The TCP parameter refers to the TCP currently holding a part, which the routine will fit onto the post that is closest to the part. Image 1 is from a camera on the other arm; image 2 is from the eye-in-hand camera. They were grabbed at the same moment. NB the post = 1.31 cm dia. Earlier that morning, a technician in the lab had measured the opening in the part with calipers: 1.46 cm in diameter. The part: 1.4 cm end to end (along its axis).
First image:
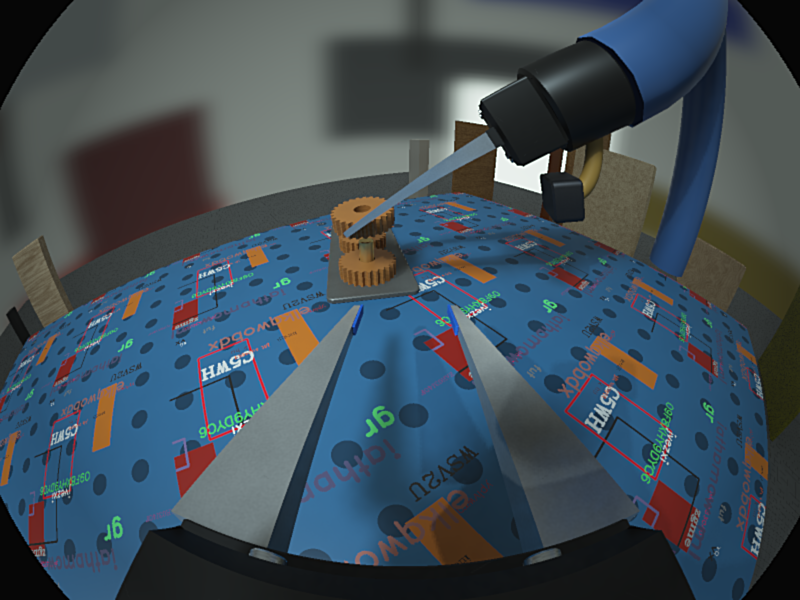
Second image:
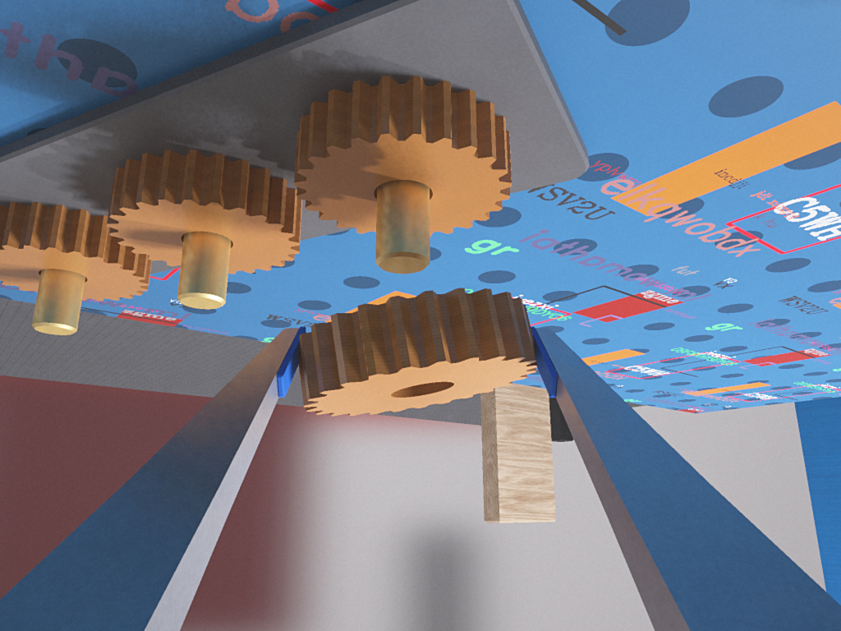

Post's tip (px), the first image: (365, 239)
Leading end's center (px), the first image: (364, 223)
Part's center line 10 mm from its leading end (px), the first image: (362, 213)
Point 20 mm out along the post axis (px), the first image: (364, 218)
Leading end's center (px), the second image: (411, 330)
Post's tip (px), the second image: (402, 265)
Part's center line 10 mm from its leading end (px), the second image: (419, 372)
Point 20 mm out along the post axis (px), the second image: (402, 346)
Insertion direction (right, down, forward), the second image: [0.00, -0.96, 0.28]
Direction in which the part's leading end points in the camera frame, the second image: [-0.17, -0.94, 0.28]
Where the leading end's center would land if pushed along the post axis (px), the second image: (412, 265)
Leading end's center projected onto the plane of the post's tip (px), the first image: (365, 240)
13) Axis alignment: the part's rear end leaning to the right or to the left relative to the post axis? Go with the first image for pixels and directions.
Left
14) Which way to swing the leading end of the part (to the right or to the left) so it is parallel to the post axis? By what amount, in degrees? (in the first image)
Left, 4 degrees
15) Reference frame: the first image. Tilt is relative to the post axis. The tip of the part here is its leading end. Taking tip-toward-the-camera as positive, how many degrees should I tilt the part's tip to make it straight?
9 degrees
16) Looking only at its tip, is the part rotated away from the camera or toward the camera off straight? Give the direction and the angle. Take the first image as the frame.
Away from the camera, 9°
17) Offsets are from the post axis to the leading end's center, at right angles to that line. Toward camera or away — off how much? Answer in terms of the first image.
2.0 mm toward the camera.
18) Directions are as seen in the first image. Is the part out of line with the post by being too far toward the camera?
Yes
